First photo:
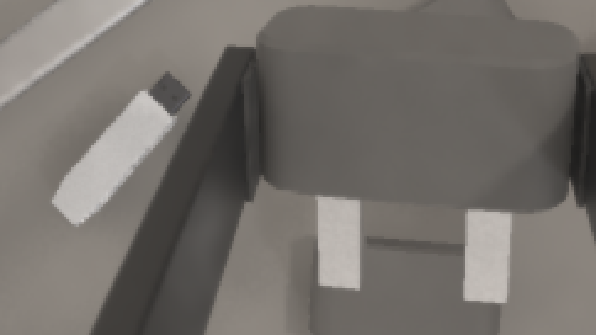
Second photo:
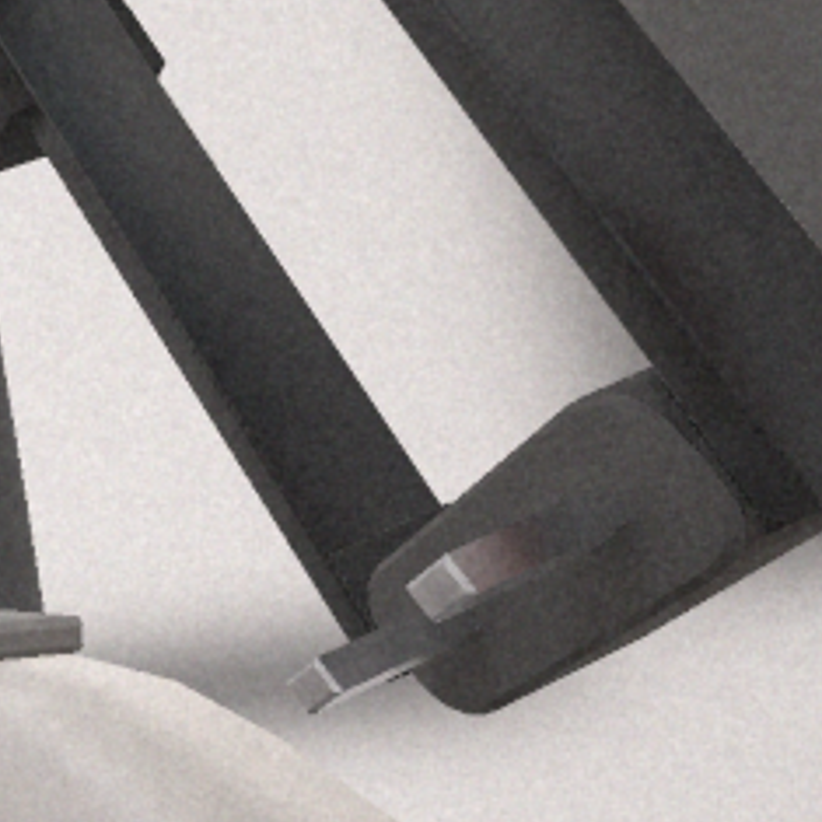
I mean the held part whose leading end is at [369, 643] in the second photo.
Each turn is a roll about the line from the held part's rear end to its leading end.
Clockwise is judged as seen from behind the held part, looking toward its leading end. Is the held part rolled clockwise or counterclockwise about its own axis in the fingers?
clockwise
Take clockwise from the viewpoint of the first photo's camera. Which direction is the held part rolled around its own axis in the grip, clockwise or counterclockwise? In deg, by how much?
9° clockwise
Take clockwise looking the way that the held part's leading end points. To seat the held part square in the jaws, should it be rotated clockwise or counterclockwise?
counterclockwise
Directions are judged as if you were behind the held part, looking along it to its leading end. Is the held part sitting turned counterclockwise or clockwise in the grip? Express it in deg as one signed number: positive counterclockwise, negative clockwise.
-9
